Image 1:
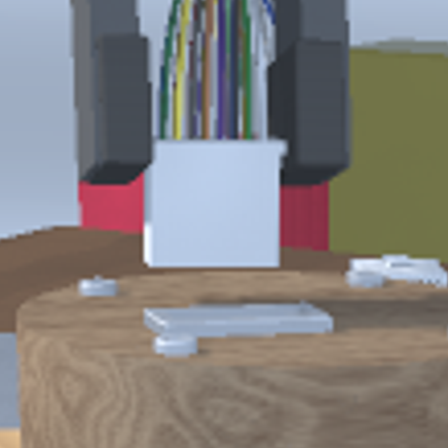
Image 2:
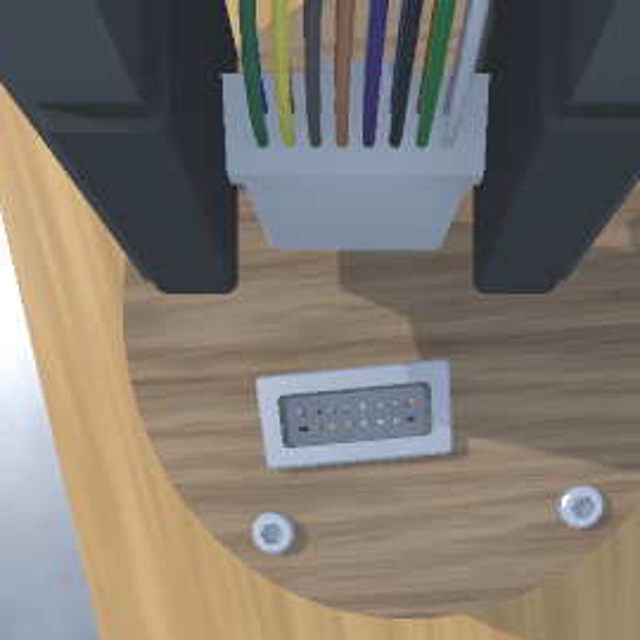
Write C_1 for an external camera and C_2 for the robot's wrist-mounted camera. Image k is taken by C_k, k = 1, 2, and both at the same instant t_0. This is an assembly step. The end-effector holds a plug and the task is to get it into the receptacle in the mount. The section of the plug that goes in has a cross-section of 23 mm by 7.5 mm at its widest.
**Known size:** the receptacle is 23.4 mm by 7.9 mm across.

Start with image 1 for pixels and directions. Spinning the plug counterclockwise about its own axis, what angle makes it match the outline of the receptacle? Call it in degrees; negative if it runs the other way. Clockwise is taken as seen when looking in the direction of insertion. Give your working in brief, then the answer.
Across its bottom, its midline runs from (146, 264) to (275, 265)
Matched to the receptacle, that would run from (147, 265) to (273, 264)
So it's rolled about 5° clockwise
Answer: 5

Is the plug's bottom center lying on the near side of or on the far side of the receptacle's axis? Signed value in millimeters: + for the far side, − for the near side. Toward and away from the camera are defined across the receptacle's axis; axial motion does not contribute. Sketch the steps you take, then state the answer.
Bottom at (211, 265), receptacle at (237, 312)
Gap along the axis ≈ 3.8 mm
Pushed straight in, it lands at (211, 286)
Its miss has a component of 25.4 px to the far side
Scale that way ≈ 1.03 px/mm
Offset = 25.4 / 1.03 = 24.7 mm
Answer: 24.7
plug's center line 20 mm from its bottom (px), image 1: (212, 148)
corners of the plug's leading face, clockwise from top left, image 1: (143, 261), (270, 262), (279, 268), (149, 268)
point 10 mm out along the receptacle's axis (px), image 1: (238, 252)
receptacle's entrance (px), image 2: (355, 415)
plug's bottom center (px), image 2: (355, 219)
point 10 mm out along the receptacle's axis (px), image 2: (354, 413)
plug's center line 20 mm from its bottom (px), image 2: (355, 134)
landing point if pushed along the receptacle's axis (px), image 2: (356, 229)
